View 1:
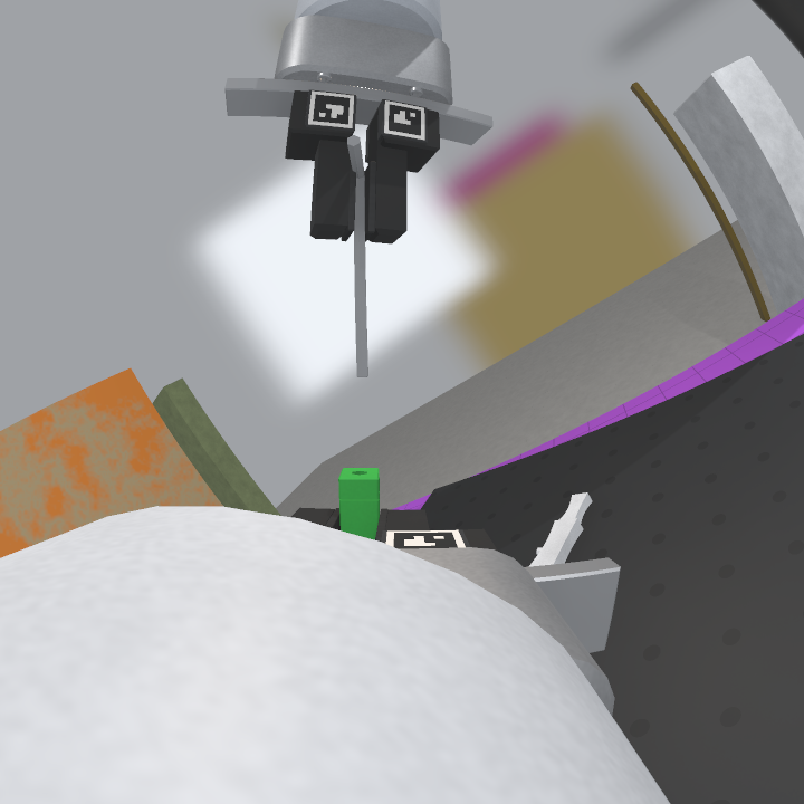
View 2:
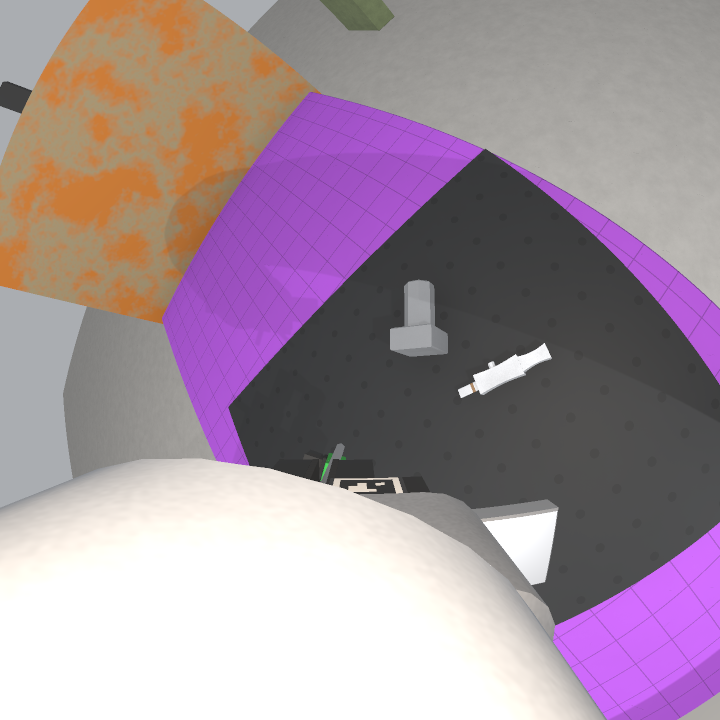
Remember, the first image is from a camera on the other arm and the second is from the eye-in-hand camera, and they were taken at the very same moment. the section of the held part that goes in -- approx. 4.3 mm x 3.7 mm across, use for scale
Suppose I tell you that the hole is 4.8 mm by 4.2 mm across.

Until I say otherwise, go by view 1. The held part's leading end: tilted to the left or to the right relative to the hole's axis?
Right
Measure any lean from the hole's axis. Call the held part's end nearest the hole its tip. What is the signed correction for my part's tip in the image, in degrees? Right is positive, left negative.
-2°
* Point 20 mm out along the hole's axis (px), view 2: (329,486)
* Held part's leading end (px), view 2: (340,447)
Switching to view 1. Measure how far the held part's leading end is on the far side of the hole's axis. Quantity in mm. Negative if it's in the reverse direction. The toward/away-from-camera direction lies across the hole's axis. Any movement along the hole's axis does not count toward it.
+22.8
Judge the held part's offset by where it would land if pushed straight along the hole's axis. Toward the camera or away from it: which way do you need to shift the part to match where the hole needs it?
Toward
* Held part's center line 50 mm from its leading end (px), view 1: (359,231)
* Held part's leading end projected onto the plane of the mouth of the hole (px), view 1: (363,454)
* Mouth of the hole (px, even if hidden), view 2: (332,474)
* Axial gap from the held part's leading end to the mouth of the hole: 26.3 mm
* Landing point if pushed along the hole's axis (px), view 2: (343,436)
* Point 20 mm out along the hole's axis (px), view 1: (358,402)
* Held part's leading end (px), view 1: (362,377)
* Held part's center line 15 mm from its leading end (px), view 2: (337,455)
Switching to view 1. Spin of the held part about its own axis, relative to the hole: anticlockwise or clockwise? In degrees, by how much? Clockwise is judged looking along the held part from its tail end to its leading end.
Unclear from this view: probably between 14° clockwise and 19° anticlockwise. A closer look or another angle would help.
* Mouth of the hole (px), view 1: (359,472)
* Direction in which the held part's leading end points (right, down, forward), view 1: [0.03, 0.99, 0.10]
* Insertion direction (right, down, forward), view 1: [0.00, 1.00, 0.09]
